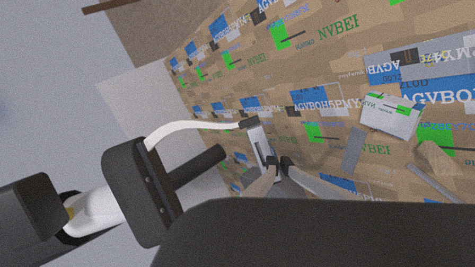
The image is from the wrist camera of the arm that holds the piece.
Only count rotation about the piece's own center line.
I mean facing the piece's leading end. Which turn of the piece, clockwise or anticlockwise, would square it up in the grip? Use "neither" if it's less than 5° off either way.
Anticlockwise

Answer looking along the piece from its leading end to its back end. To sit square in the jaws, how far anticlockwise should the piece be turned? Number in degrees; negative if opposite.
21

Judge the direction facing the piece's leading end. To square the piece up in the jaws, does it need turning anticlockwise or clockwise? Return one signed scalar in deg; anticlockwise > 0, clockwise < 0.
21

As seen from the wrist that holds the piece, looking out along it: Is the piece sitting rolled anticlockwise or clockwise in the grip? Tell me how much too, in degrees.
Anticlockwise, 21°
